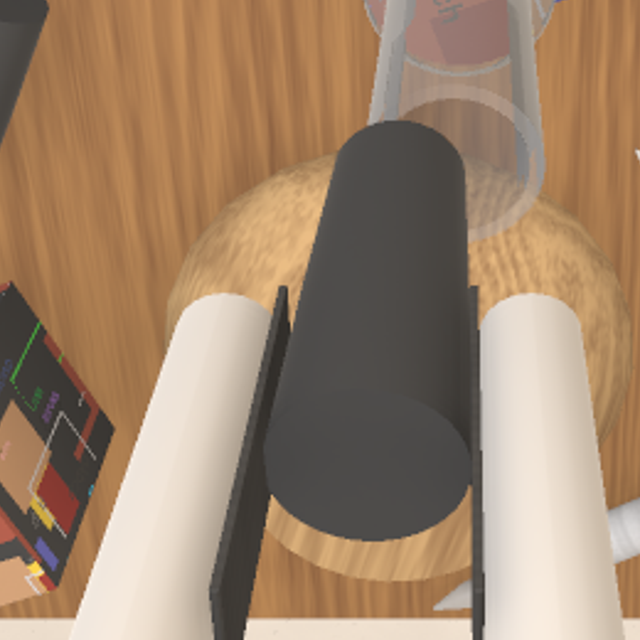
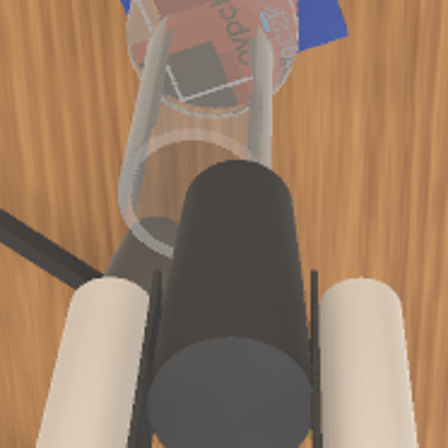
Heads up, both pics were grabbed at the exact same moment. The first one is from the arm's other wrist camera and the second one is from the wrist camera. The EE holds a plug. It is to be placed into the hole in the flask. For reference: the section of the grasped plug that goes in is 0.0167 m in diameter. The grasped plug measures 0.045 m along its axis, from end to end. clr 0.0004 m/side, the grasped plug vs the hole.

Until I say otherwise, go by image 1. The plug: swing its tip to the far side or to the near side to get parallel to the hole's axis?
far side
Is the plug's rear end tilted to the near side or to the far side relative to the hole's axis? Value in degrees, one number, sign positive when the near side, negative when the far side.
-3
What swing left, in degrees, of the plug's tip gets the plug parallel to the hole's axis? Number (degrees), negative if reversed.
0
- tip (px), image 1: (399, 176)
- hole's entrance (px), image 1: (453, 166)
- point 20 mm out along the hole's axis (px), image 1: (450, 264)
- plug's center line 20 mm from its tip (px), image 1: (387, 285)
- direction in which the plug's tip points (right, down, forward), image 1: [0.02, -0.52, 0.85]
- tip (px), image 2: (238, 209)
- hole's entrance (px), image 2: (194, 197)
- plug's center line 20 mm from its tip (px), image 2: (235, 285)
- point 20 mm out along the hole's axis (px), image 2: (185, 277)
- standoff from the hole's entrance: 2.9 mm
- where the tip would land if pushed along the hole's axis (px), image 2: (238, 198)
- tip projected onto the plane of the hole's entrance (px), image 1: (400, 164)
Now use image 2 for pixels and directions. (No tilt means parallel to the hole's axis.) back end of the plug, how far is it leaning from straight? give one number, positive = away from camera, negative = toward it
-3°
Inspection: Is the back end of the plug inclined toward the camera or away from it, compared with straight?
The back end is inclined 3° toward the camera.
